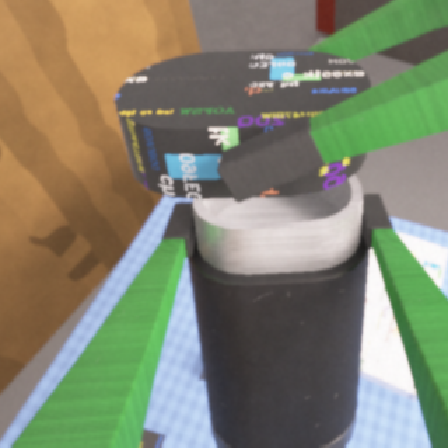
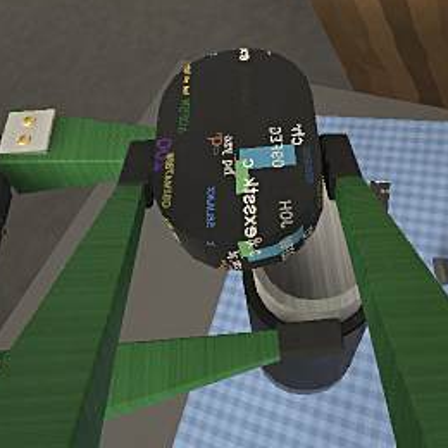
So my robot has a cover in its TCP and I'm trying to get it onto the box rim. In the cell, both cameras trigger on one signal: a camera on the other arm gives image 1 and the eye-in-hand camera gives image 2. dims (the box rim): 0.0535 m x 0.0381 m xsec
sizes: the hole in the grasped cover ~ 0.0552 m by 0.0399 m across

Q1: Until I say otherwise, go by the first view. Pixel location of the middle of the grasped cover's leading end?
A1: [252, 143]
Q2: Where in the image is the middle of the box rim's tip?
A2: [278, 189]
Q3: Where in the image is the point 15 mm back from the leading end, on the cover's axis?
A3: [247, 90]
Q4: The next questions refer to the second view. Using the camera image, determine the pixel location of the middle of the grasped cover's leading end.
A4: [244, 165]
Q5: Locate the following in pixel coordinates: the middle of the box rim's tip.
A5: [308, 219]
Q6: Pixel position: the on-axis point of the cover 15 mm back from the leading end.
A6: [236, 136]
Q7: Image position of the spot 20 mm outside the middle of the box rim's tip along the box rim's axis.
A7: [311, 190]
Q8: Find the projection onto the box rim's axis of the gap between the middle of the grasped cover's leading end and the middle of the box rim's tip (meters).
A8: 0.027 m
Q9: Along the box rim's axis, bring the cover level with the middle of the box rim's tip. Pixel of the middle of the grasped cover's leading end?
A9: [248, 205]
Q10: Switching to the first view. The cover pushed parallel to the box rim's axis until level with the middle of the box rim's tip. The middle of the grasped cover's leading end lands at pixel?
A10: [256, 227]
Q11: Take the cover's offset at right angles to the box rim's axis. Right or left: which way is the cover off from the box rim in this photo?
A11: It's off to the left.
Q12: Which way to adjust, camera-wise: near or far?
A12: Far.
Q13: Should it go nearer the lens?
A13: No
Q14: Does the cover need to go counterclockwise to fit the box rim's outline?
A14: Yes
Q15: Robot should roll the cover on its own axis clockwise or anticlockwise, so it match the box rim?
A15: anticlockwise
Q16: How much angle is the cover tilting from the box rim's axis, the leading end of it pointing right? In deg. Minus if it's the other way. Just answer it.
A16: 1
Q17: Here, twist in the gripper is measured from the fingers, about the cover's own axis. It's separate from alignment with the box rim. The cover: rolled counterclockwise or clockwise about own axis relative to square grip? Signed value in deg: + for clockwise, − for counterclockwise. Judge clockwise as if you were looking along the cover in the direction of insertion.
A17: 0
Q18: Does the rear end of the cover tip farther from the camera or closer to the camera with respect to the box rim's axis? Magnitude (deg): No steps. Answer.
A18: Closer, 4 degrees
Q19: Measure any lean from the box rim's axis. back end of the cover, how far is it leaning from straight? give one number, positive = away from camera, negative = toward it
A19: -4°
